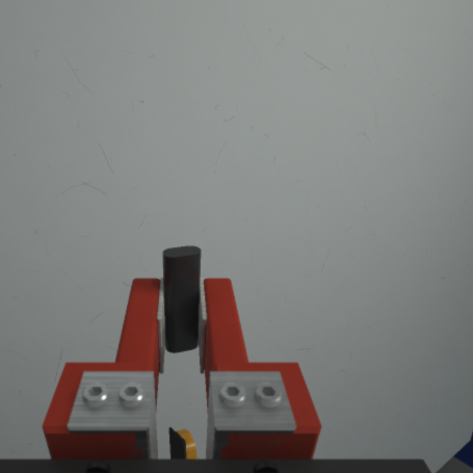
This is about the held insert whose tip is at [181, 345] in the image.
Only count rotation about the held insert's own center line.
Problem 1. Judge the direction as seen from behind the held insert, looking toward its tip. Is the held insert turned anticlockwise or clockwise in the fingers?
Anticlockwise

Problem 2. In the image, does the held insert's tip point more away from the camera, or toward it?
Away
